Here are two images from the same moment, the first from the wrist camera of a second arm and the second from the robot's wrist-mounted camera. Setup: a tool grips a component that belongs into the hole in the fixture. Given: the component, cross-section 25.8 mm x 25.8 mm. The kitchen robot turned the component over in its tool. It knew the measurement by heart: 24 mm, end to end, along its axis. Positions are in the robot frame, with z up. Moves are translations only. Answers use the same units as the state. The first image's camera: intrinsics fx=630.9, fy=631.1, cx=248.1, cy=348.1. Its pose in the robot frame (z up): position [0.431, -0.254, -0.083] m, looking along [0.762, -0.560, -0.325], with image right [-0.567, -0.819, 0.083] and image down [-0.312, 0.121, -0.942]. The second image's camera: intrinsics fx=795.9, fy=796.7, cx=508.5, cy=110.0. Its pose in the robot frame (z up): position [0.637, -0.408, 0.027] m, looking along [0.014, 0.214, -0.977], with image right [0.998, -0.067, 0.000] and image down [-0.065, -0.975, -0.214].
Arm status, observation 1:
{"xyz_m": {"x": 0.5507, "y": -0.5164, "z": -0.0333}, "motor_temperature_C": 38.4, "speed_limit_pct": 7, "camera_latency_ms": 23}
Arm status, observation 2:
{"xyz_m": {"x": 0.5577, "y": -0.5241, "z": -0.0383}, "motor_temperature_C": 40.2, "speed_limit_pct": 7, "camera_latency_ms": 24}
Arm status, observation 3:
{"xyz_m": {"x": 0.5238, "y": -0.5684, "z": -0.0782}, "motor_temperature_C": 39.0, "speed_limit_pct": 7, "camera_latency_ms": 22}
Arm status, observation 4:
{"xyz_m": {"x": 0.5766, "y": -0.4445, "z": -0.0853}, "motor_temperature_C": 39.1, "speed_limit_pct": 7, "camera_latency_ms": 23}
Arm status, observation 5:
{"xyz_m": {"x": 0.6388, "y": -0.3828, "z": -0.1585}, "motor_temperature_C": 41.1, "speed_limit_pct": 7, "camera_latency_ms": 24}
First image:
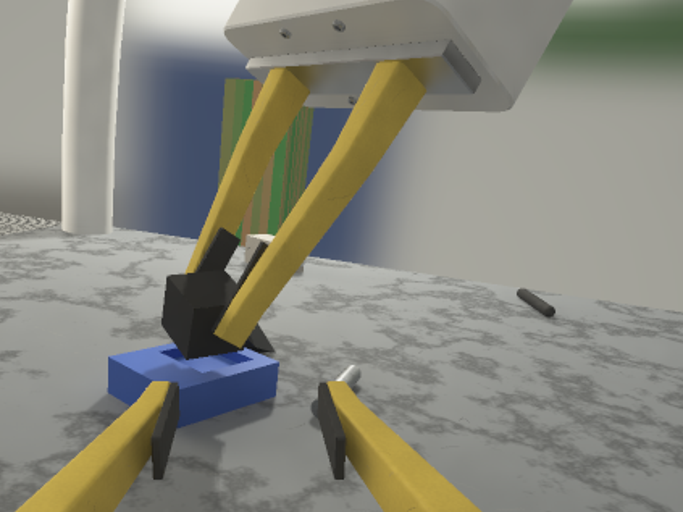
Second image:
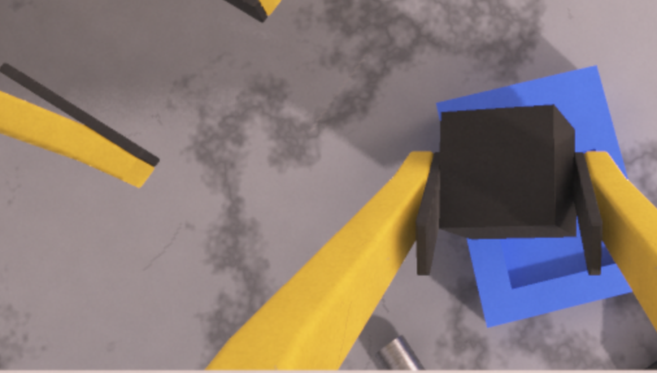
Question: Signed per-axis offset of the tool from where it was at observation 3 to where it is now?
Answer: {"x": 0.1150, "y": 0.1856, "z": -0.0803}

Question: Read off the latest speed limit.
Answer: 7%
